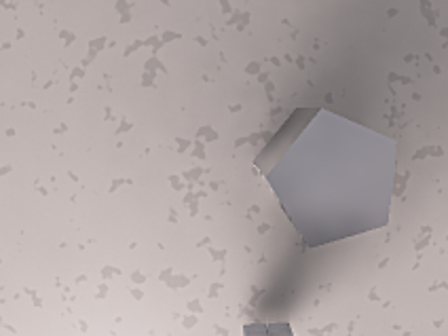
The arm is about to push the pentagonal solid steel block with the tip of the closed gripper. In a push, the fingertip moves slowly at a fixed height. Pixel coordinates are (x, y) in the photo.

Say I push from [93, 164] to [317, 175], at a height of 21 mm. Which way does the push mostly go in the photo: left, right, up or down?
right

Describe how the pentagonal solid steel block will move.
It slides along with almost no turn.
